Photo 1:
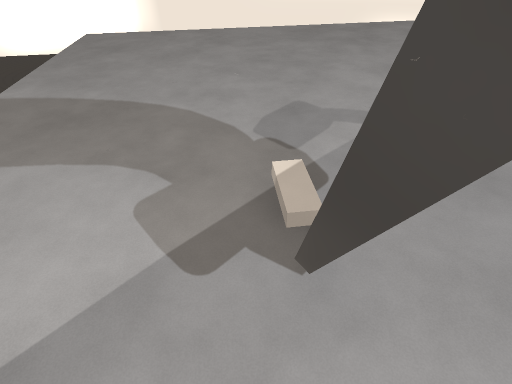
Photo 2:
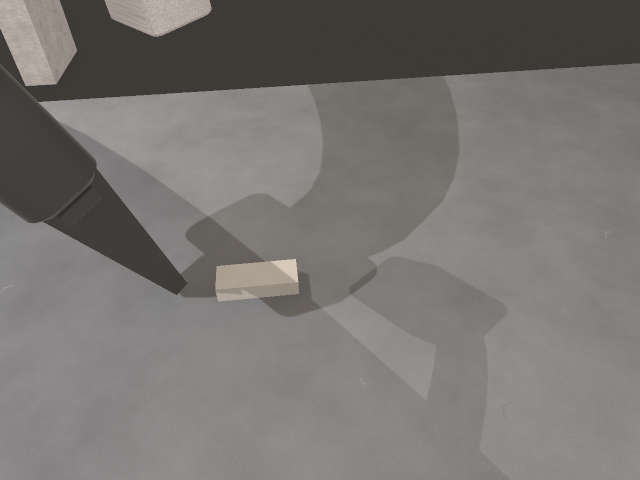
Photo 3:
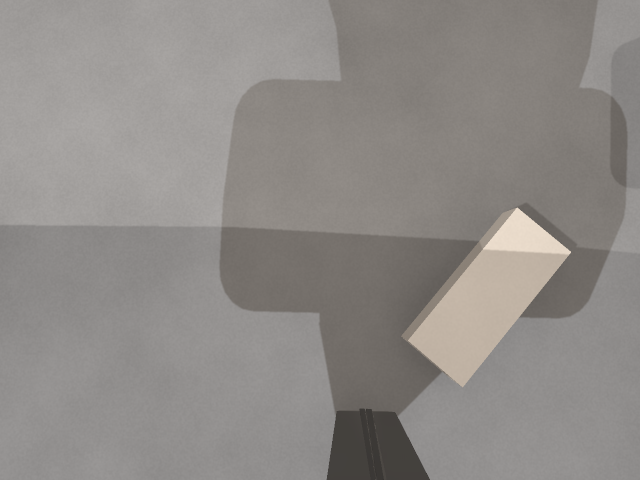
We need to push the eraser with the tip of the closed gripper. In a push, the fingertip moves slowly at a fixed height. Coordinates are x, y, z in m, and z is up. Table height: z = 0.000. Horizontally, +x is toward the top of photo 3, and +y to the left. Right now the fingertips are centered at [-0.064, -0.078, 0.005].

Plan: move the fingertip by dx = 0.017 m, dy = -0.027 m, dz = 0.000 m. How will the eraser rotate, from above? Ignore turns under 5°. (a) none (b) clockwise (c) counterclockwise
c

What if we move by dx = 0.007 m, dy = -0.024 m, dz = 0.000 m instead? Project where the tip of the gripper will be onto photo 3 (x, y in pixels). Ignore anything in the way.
[445, 398]
